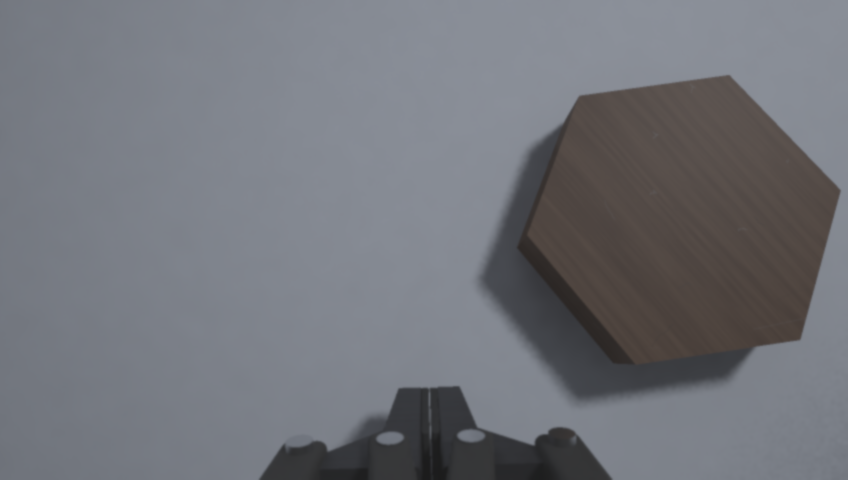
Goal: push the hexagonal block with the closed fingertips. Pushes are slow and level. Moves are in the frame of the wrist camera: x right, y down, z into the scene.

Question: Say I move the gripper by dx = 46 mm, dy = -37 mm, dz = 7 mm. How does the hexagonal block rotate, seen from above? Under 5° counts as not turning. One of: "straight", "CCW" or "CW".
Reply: straight
